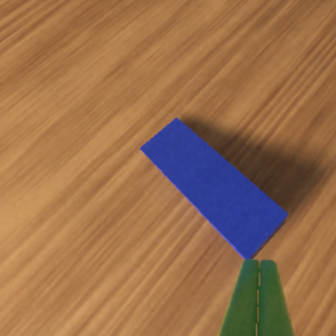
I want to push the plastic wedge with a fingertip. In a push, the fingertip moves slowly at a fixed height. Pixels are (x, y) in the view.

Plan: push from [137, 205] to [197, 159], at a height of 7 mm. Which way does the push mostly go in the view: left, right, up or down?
right

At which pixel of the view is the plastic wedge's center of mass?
[222, 195]

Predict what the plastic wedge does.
It slides, and turns clockwise by about 25° (seen from above).
